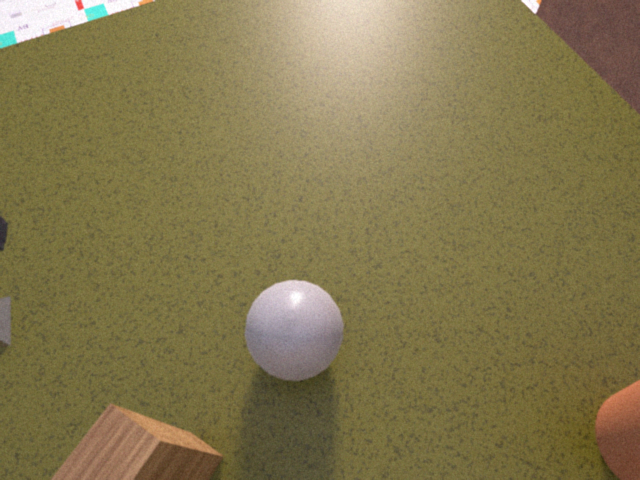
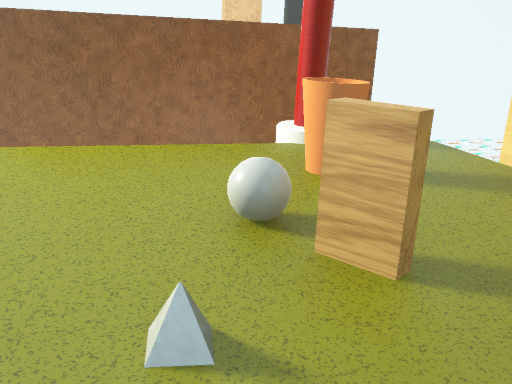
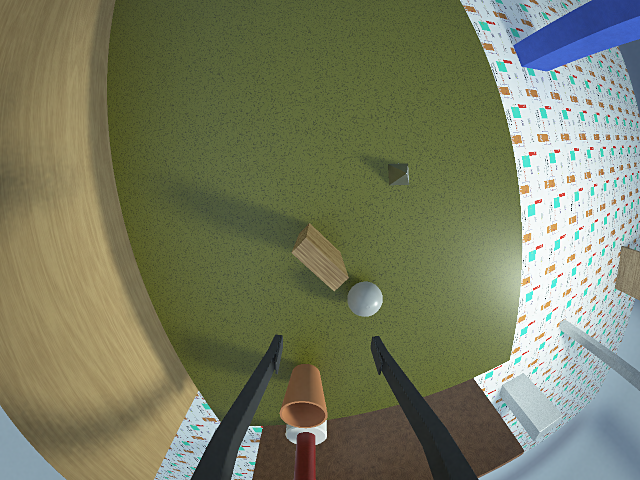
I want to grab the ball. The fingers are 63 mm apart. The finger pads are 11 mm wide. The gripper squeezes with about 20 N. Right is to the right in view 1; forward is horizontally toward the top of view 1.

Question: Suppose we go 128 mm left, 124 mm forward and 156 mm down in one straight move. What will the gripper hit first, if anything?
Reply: Nothing
